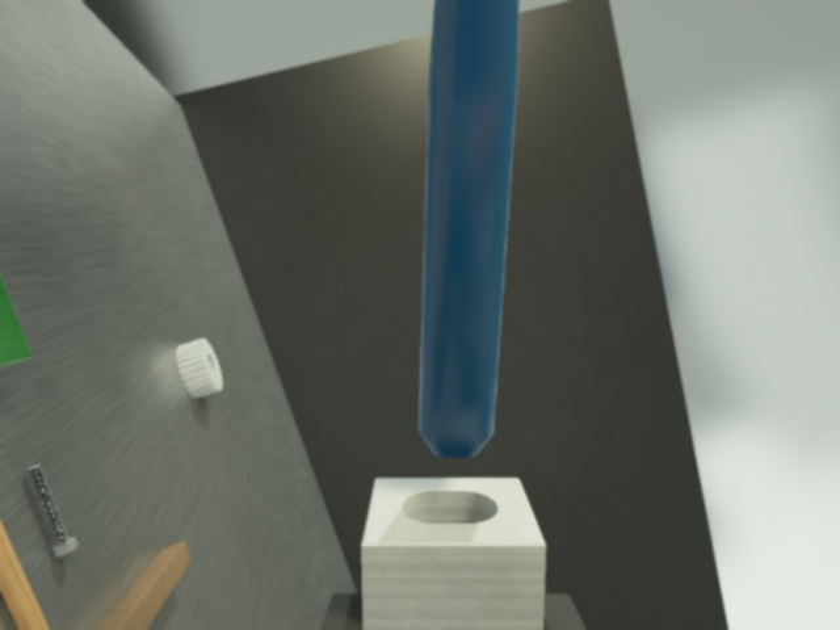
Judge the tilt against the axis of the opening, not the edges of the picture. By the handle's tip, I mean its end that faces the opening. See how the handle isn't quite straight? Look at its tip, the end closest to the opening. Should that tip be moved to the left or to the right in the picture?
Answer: Right

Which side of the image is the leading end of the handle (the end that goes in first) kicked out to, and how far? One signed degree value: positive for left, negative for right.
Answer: 2°

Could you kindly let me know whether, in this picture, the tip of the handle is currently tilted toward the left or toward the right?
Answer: The tip is tilted toward the left.

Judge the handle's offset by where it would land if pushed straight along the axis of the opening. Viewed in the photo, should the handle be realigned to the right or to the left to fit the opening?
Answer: Left

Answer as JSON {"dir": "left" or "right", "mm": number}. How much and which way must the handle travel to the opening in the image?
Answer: {"dir": "left", "mm": 0.8}

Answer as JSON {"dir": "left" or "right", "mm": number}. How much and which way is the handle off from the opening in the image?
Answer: {"dir": "right", "mm": 0.8}

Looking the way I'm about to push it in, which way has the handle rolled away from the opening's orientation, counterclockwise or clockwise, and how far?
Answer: Counterclockwise, 4°.

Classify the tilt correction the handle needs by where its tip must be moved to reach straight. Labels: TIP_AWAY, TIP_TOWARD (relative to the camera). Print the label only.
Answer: TIP_TOWARD

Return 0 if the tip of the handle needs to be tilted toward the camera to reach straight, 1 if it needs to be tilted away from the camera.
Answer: 0

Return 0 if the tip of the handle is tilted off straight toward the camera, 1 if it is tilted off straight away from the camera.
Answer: 1

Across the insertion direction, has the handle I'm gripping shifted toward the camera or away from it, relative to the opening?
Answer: It has shifted away from the camera.
